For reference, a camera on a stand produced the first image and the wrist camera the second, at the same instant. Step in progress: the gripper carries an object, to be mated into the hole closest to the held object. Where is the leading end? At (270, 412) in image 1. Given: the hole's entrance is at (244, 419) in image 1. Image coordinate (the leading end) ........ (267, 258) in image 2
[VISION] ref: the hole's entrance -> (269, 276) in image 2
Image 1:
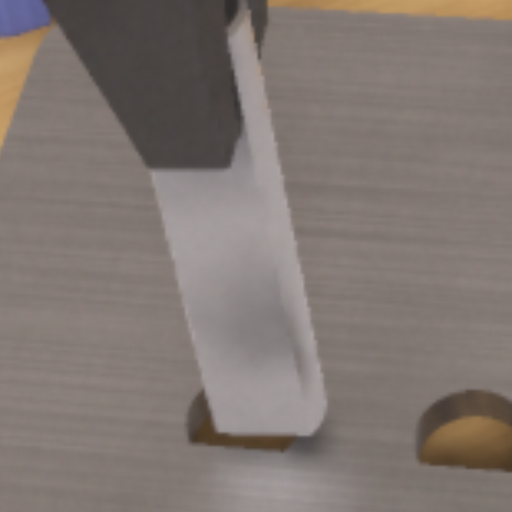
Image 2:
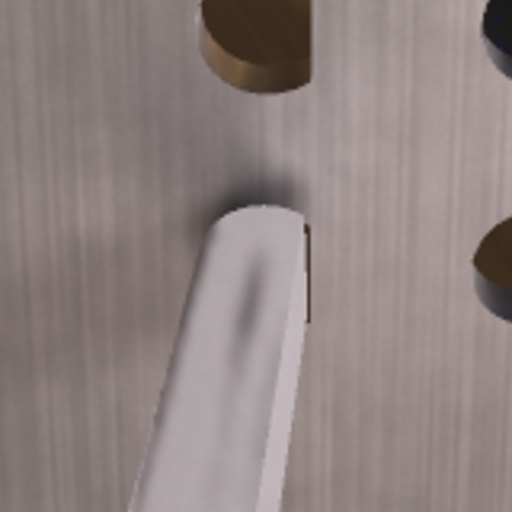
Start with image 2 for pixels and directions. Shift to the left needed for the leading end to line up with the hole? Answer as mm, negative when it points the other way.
-0.3

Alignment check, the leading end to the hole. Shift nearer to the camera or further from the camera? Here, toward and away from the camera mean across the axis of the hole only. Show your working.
Image 2: leading end at (267, 258), hole at (269, 276)
Image 1: leading end at (270, 412), hole at (244, 419)
Let g be the gap along the axis, d the offset away from image 2's camera, and s the offset to the right in image 2
s ≈ -0.3 mm
In image 2 it looks -1.7 mm out along the axis: 0.61 g + 0.8 d = -1.7
In image 1 it looks 3.4 mm across the axis (right is positive): -0.91 d - 0.41 s = 3.4
Solving: g = 1.9 mm, d = -3.6 mm
Final answer: Further

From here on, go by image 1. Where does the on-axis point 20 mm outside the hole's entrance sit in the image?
(224, 323)

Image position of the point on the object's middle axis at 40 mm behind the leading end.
(219, 185)

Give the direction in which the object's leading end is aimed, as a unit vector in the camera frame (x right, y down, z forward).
[0.12, 0.77, 0.63]

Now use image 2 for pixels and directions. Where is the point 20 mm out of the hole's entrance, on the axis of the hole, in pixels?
(259, 416)

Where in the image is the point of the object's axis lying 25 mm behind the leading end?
(229, 455)

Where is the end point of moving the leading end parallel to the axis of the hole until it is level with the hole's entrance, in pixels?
(268, 247)

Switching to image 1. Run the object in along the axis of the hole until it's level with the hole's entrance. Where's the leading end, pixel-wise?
(271, 420)

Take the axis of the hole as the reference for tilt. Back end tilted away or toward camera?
away

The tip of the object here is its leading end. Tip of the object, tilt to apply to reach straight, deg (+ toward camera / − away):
-6°
